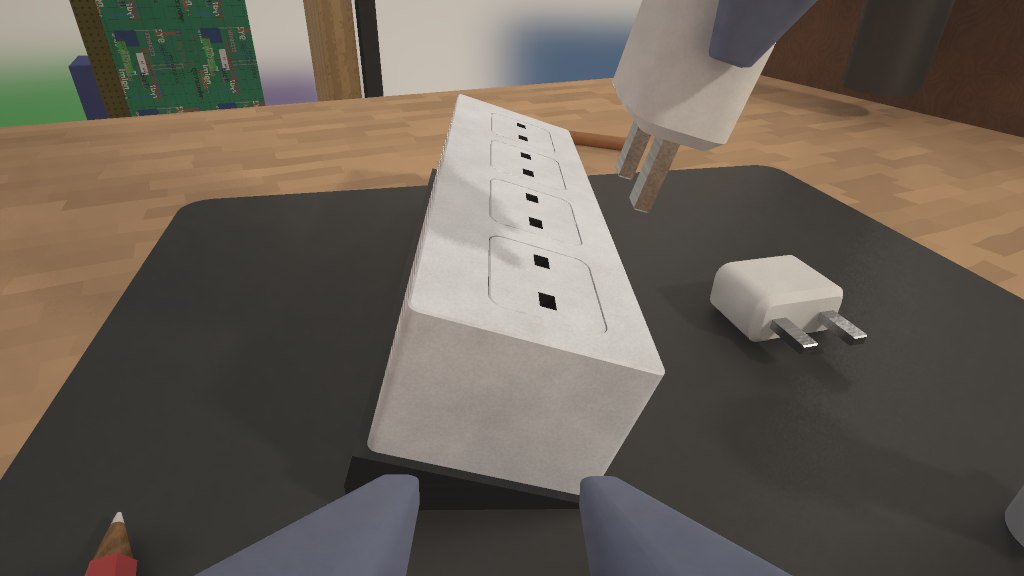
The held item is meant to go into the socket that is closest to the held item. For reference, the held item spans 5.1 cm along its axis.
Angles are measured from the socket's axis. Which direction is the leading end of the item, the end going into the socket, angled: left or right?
right
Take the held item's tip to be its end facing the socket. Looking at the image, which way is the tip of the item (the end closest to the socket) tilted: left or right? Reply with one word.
right
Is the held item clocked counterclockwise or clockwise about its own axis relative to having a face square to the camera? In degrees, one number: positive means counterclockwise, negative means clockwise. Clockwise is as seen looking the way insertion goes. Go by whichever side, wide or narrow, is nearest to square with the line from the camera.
18.1
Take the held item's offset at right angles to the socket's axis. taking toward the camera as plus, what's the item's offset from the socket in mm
-4.4 mm
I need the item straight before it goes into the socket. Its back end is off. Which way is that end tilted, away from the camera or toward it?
Toward the camera.
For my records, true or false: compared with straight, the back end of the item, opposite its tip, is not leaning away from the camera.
True
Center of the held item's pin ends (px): [630, 189]
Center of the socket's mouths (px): [544, 280]
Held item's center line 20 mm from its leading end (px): [662, 114]
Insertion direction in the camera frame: [-0.32, 0.82, 0.48]
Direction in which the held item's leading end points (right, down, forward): [-0.28, 0.82, 0.50]
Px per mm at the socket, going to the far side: 1.6
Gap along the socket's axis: 31.7 mm
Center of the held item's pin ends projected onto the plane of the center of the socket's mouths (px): [583, 289]
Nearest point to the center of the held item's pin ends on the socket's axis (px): [587, 176]
